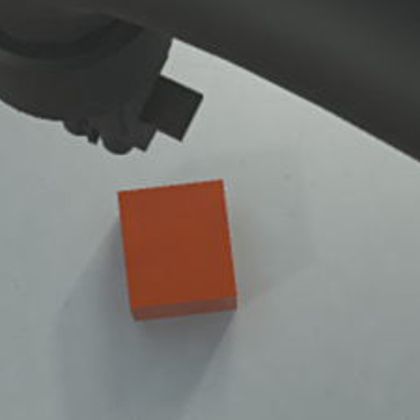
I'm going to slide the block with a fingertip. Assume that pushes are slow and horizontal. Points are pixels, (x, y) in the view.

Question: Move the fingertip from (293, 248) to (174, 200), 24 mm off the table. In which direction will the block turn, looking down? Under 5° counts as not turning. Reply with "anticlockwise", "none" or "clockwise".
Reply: anticlockwise
